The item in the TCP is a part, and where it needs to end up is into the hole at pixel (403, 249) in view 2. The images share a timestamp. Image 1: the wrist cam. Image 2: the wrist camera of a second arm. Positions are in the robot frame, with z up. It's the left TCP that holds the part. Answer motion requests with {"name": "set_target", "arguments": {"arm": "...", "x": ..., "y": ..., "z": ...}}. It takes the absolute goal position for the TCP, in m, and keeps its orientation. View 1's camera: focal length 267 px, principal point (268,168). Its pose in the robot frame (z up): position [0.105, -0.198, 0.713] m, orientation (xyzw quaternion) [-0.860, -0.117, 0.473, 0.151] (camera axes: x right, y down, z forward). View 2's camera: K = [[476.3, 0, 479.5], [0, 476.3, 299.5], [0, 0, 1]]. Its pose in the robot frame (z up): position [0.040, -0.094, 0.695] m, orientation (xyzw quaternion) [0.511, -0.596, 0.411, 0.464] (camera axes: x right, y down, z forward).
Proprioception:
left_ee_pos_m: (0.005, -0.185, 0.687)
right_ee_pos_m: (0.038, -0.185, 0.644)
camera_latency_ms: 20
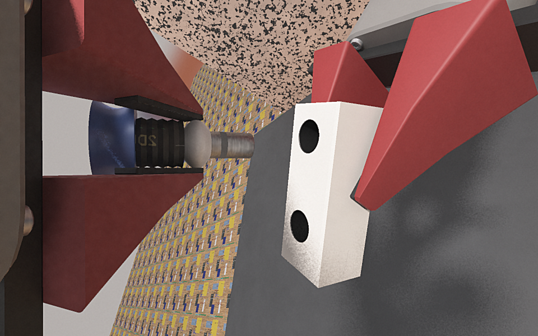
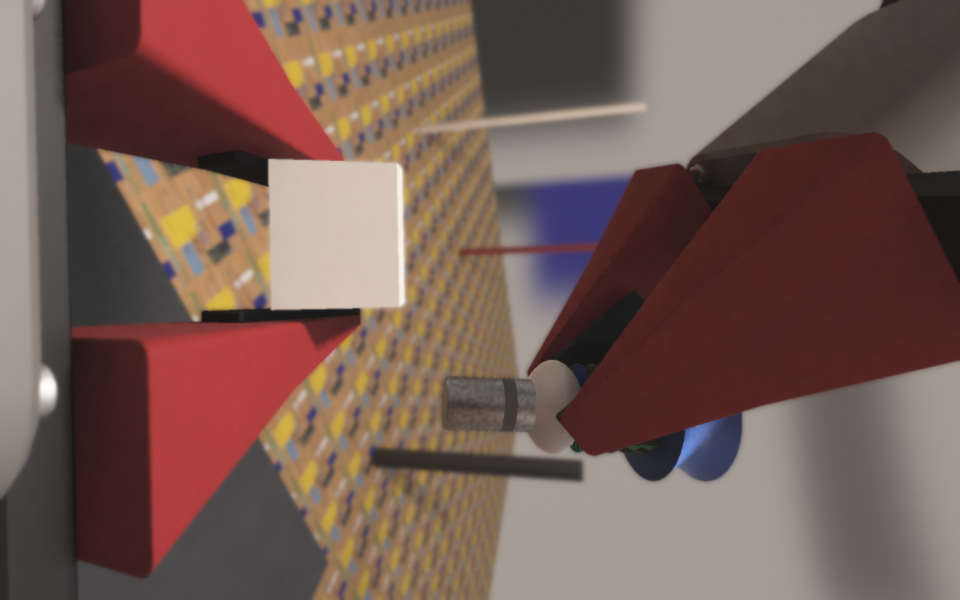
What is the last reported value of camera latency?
20 ms

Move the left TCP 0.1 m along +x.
{"name": "set_target", "arguments": {"arm": "left", "x": 0.105, "y": -0.185, "z": 0.687}}

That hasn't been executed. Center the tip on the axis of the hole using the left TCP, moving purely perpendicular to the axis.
{"name": "set_target", "arguments": {"arm": "left", "x": 0.034, "y": -0.183, "z": 0.689}}
